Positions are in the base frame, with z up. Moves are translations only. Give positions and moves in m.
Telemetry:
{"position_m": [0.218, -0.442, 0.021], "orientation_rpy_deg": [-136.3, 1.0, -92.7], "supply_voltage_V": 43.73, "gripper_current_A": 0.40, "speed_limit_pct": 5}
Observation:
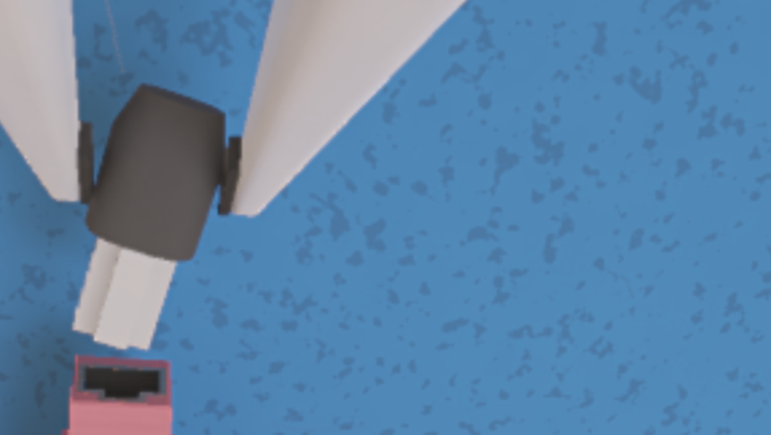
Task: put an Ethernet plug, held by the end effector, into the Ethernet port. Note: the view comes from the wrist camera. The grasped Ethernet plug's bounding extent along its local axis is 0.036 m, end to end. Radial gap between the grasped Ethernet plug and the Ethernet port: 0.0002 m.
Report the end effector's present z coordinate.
0.021
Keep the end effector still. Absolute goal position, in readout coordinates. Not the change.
[0.218, -0.442, 0.021]
